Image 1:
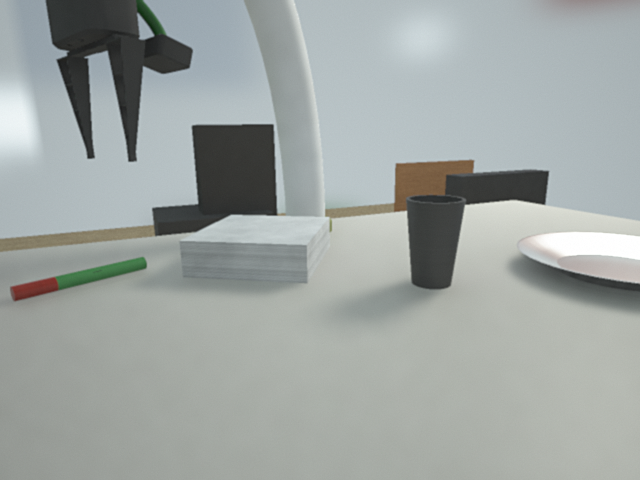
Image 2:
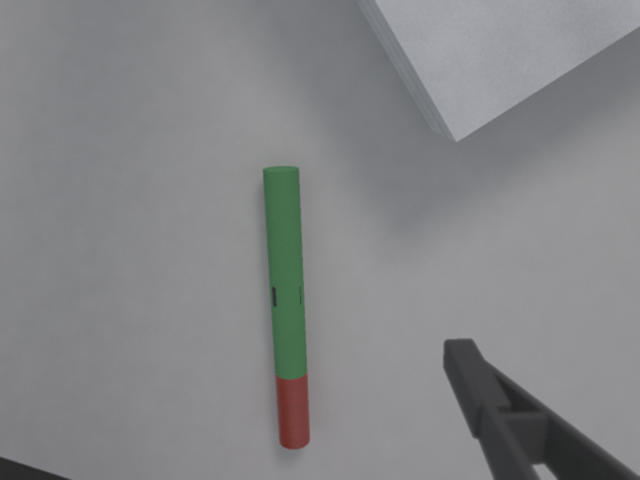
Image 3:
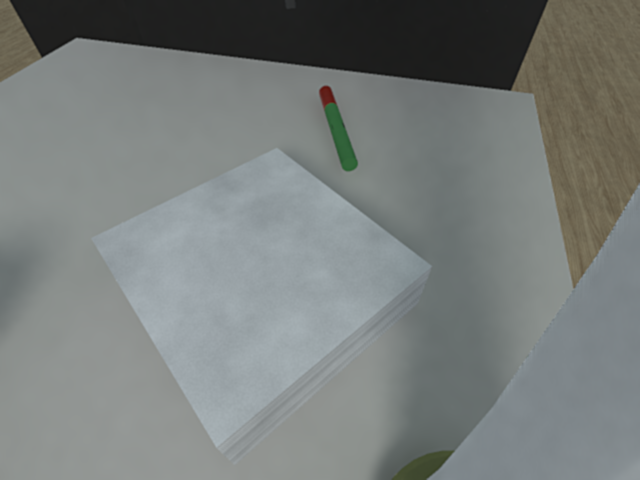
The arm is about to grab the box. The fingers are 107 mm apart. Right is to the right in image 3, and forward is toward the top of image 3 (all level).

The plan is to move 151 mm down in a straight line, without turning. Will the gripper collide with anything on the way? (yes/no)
yes
